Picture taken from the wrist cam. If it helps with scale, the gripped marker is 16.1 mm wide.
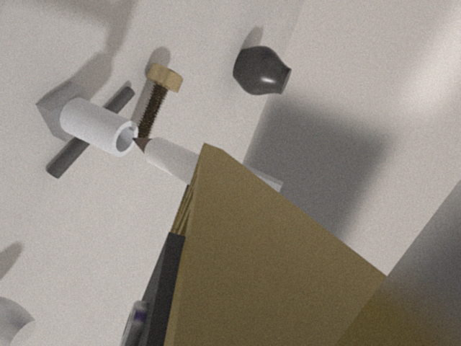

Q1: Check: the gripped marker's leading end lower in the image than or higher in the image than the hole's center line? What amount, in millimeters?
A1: higher, 2.5 mm
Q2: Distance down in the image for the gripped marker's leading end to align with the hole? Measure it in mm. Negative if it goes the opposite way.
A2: 2.5
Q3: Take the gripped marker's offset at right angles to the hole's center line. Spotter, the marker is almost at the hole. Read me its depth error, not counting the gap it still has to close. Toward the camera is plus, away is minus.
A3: -2.8 mm
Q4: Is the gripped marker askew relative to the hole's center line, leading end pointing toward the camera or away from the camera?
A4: away
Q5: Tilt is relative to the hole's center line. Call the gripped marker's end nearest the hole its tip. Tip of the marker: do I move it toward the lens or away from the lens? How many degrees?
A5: Toward the lens, 25°
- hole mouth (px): x=125, y=139
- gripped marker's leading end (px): x=133, y=138
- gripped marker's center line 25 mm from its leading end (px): x=157, y=150
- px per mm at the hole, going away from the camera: 0.9
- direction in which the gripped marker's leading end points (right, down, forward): [-0.74, -0.35, 0.57]
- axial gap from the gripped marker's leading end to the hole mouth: 2.9 mm
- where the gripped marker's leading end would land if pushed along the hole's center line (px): x=129, y=136
